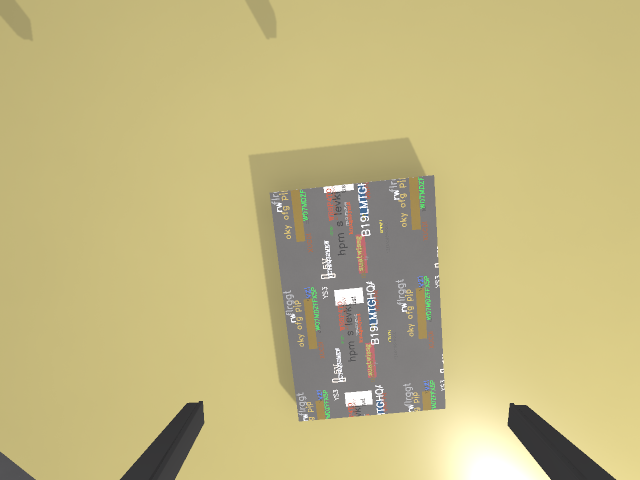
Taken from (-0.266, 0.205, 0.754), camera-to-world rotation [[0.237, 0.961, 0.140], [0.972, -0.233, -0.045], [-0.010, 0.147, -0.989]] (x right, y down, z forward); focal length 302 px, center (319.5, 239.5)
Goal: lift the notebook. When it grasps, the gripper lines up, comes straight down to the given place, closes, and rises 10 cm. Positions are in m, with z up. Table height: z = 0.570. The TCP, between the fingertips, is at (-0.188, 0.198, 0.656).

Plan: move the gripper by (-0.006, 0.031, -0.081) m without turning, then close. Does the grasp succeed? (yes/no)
no

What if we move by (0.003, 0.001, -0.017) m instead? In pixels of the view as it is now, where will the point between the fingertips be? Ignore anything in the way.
(353, 389)

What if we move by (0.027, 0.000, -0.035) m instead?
(359, 410)

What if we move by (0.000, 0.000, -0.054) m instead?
(344, 340)

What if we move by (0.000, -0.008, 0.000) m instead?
(334, 417)

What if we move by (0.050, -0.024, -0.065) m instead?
(322, 417)

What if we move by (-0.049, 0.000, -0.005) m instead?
(322, 279)

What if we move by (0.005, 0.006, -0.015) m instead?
(367, 394)

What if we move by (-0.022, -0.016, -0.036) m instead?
(303, 323)
